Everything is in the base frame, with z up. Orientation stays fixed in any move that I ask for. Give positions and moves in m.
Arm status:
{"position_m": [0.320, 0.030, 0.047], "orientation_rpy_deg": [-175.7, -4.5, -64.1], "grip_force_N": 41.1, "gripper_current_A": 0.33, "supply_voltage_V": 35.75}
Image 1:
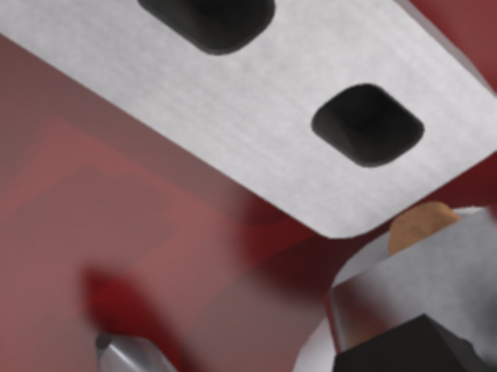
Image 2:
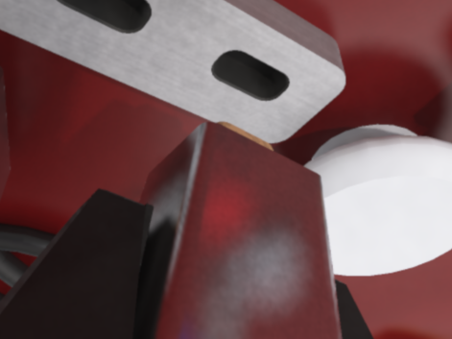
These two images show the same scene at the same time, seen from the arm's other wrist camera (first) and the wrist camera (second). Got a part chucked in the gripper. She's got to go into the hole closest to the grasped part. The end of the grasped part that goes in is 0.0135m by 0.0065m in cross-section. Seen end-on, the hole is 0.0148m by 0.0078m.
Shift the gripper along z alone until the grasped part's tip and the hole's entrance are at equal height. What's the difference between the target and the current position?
[0.000, 0.000, -0.019]
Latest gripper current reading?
0.33 A
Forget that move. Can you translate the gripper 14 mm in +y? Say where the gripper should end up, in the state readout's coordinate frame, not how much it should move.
[0.320, 0.044, 0.047]
